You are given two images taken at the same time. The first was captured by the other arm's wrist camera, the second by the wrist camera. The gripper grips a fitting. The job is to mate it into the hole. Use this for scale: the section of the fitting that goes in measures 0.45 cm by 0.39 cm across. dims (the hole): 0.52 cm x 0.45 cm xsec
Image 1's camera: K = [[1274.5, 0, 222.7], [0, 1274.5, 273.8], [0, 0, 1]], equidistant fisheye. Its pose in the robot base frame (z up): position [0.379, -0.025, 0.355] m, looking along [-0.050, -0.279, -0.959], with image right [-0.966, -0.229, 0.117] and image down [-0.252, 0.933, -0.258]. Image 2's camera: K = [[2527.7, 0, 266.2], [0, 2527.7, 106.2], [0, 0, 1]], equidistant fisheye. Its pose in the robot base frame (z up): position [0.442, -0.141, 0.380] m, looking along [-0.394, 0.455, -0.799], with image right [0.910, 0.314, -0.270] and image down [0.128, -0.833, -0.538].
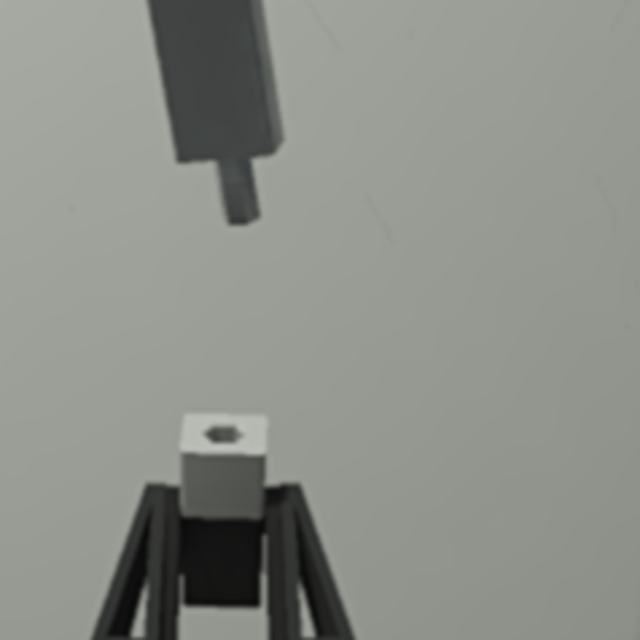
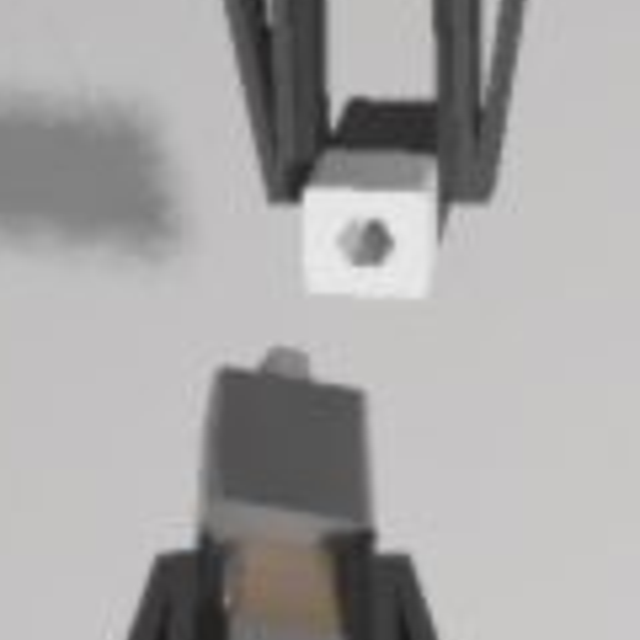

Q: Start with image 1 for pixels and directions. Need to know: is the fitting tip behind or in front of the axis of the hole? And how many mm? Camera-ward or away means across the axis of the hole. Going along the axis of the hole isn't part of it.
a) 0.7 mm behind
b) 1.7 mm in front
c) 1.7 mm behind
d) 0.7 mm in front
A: b
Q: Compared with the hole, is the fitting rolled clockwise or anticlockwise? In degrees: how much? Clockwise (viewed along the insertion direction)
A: 12° clockwise
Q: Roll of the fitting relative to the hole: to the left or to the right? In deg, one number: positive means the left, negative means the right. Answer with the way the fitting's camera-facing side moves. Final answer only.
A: +12
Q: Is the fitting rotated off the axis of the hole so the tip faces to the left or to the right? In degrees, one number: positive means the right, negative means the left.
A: +10
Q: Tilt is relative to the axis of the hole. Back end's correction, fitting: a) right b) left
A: a
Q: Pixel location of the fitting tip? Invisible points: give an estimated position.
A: (242, 219)
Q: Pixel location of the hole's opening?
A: (224, 433)
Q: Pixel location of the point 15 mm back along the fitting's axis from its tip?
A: (220, 92)
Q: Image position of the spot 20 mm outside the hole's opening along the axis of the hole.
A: (225, 284)
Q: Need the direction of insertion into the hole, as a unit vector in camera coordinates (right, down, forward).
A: [-0.01, 0.93, 0.38]
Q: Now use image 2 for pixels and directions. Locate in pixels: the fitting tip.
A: (285, 369)
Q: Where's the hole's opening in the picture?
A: (364, 243)
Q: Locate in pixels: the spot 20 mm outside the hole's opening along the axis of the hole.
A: (328, 342)
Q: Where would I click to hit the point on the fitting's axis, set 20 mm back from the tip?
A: (284, 495)
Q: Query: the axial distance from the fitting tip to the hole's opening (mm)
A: 28.7
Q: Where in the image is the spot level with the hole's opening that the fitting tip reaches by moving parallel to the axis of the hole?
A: (343, 224)
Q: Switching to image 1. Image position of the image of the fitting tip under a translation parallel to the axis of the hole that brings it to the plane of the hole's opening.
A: (238, 440)
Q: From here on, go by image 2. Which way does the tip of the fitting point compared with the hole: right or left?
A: Left
